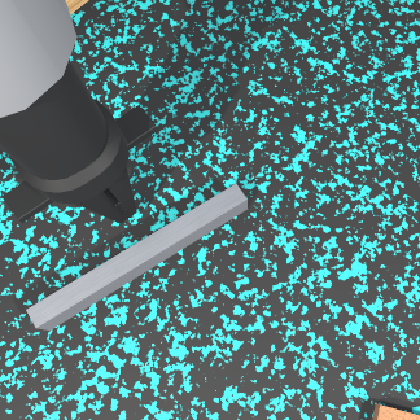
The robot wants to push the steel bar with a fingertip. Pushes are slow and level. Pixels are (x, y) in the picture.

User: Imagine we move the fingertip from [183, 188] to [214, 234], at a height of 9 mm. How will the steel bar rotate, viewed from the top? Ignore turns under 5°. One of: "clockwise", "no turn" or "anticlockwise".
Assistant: clockwise
